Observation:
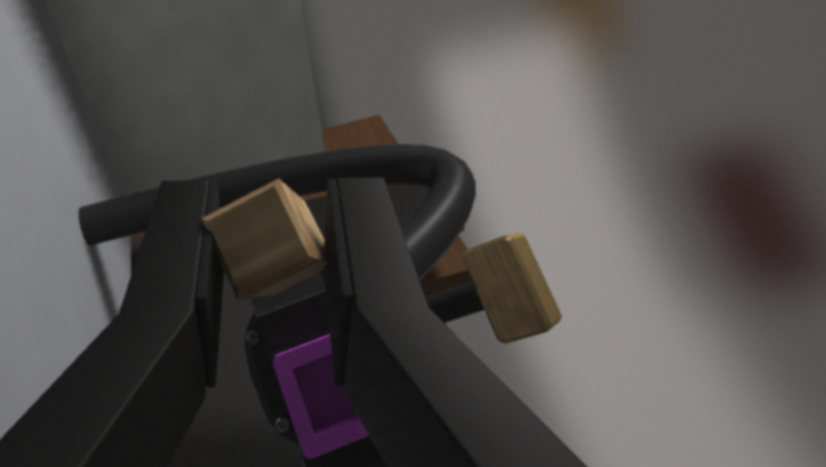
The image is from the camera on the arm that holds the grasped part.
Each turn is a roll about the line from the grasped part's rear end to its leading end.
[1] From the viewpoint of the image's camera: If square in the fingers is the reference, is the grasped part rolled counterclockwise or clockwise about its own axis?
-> counterclockwise

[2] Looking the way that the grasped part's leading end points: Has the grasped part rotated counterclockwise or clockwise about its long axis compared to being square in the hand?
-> counterclockwise

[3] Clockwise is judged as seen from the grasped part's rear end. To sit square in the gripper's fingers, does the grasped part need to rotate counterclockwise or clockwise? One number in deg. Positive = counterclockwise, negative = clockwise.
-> -25

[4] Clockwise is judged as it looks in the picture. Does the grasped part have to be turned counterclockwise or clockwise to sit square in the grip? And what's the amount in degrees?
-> 25° clockwise
